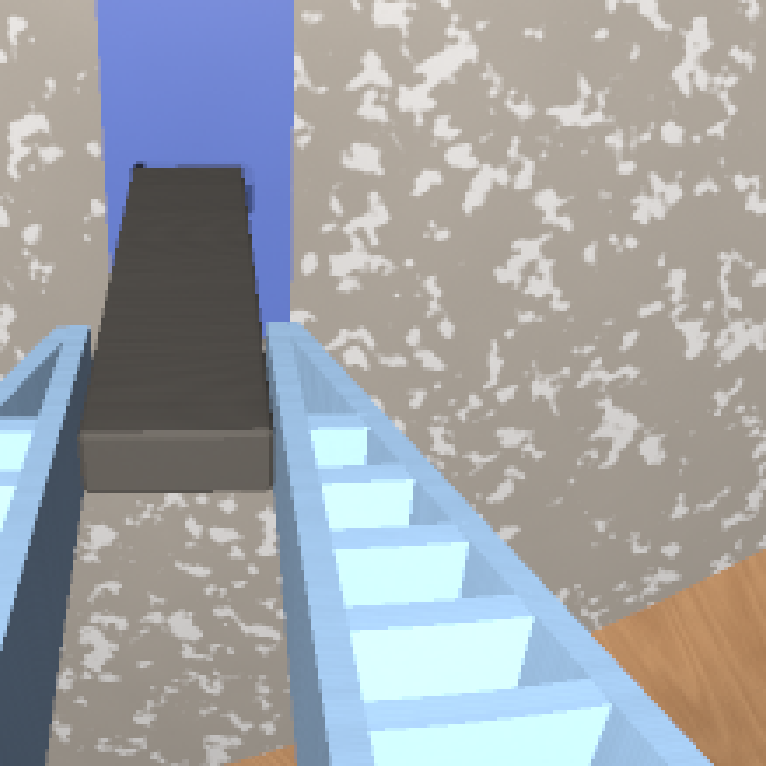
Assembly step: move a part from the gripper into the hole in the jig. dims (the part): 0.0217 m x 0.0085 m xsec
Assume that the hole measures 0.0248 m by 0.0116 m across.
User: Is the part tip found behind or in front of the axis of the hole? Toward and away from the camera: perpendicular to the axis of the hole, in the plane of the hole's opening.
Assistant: in front

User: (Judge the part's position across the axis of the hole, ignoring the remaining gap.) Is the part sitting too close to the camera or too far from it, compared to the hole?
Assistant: Too close

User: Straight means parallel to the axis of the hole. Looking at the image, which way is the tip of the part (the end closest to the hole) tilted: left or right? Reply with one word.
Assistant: left

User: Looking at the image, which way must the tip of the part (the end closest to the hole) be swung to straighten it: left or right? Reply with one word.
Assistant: right
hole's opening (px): (192, 189)
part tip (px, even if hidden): (188, 186)
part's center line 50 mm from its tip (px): (183, 294)
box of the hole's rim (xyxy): [130, 162, 253, 217]
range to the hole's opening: 20.0 cm
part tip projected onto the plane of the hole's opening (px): (189, 181)
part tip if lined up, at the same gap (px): (190, 194)
